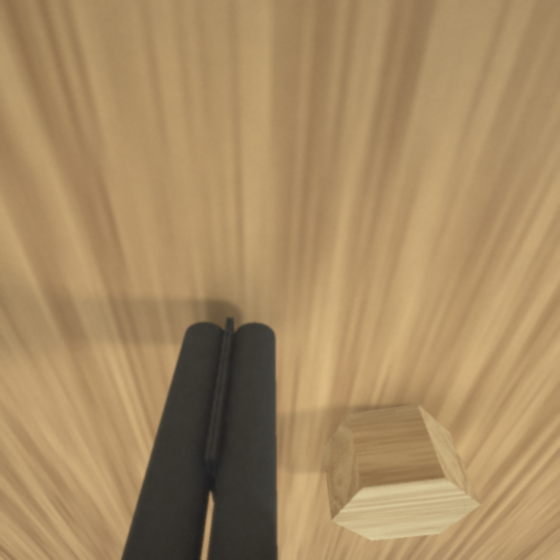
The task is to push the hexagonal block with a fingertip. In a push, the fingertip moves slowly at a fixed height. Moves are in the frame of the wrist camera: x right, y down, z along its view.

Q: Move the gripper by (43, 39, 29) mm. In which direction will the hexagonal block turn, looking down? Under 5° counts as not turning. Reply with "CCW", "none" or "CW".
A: none
